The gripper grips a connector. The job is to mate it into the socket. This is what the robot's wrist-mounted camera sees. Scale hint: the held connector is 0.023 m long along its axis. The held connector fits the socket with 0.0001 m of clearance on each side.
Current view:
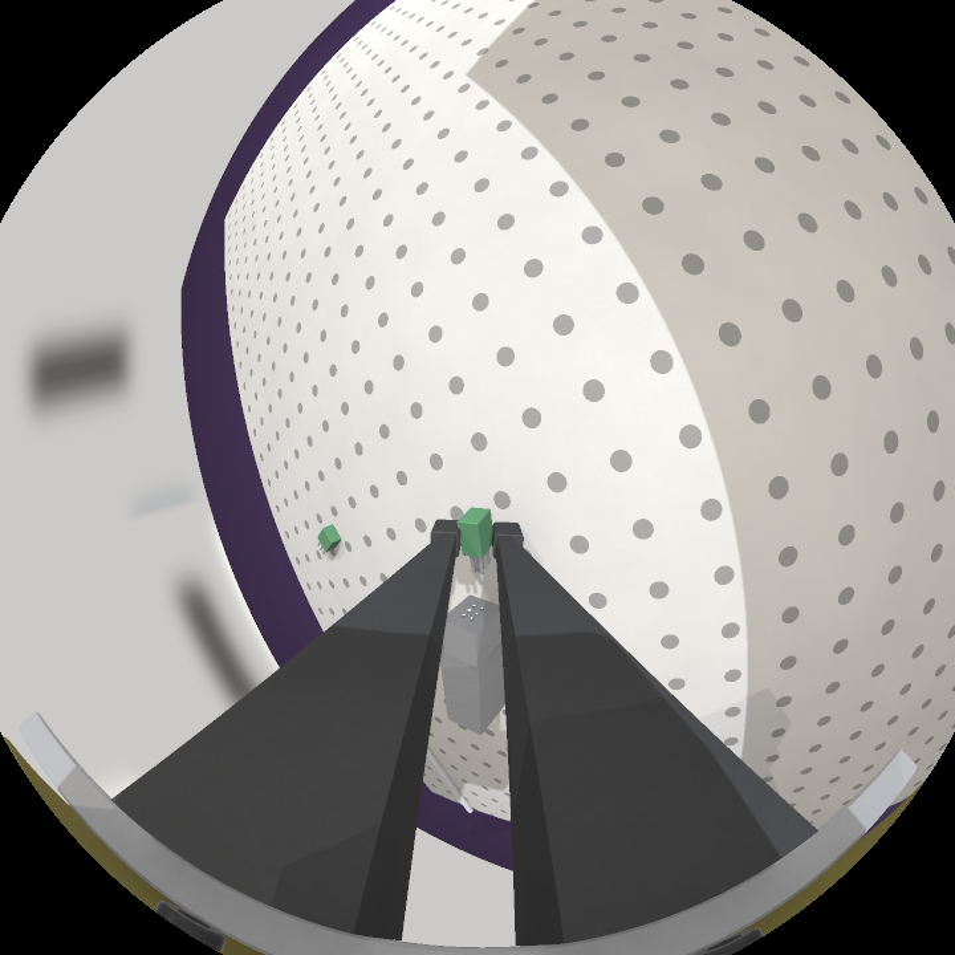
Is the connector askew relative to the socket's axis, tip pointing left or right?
right
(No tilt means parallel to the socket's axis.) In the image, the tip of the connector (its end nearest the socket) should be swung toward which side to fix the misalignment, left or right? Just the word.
left
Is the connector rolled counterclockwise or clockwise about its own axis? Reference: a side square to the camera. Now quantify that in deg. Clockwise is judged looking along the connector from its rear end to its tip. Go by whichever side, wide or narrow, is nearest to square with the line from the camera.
clockwise, 29°
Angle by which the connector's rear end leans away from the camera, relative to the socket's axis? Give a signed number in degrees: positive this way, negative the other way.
-6
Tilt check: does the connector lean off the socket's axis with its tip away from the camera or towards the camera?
away
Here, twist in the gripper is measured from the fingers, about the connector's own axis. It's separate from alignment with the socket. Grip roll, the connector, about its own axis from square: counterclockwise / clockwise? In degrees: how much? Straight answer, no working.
clockwise, 23°
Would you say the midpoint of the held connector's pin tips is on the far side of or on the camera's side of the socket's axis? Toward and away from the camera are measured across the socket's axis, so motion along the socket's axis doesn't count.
far side
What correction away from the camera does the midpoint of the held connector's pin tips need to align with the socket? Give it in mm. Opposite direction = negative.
-15.4
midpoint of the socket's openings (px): [472, 612]
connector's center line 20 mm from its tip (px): [475, 523]
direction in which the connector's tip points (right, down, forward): [0.12, 0.93, 0.35]
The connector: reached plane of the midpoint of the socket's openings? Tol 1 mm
no
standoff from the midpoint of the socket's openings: 10.3 mm
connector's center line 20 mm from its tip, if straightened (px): [480, 520]
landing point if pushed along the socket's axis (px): [482, 589]
